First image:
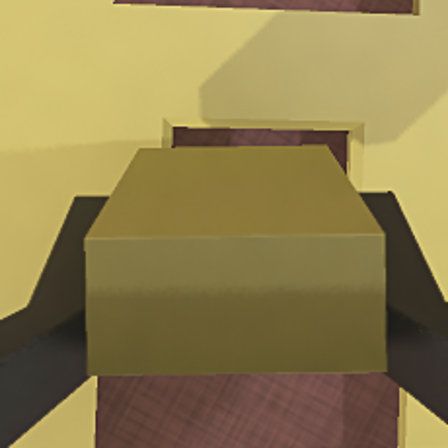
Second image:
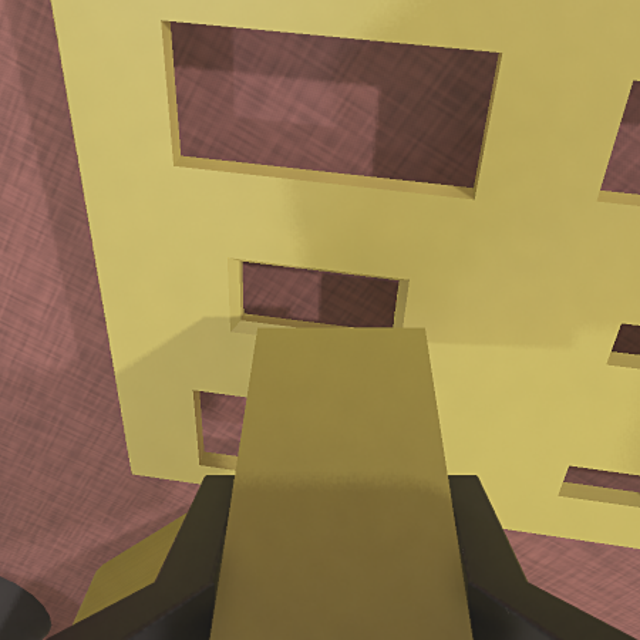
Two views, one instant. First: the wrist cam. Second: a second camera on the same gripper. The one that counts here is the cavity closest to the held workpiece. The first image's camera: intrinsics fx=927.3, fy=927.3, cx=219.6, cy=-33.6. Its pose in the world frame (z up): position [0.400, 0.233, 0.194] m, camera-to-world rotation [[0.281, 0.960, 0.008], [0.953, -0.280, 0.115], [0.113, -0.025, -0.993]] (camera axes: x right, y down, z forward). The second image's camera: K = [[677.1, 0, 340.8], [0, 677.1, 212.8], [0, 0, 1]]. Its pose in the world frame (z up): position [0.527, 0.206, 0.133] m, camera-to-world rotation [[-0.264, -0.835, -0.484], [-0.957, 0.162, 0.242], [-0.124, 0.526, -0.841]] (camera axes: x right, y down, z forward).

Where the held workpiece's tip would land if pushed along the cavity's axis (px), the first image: (224, 174)
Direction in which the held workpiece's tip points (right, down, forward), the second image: [0.00, -0.54, 0.84]
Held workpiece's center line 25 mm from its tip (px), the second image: (341, 461)
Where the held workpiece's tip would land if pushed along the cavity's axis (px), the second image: (348, 311)
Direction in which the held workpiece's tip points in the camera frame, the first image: [0.01, 0.03, 1.00]
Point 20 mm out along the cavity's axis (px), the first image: (282, 199)

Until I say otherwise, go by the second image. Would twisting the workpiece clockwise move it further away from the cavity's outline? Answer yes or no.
No

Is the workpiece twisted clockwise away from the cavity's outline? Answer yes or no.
No
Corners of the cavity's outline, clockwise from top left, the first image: (173, 128), (354, 132), (351, 221), (169, 219)
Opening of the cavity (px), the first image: (263, 175)
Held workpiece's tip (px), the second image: (341, 354)
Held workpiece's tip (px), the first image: (233, 189)
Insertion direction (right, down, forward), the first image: [-0.11, 0.03, 0.99]
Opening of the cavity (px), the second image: (315, 307)
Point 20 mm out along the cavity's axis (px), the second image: (299, 374)
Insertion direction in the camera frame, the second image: [0.12, -0.53, 0.84]
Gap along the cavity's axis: 13 mm
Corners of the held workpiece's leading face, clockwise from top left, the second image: (257, 326), (424, 326), (420, 381), (262, 381)

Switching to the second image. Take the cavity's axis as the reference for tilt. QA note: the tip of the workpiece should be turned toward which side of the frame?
Right

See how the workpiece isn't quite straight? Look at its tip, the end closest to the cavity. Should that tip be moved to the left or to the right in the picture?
Right
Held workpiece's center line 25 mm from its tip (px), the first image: (234, 225)

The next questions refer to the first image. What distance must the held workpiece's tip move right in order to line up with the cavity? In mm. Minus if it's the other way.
7
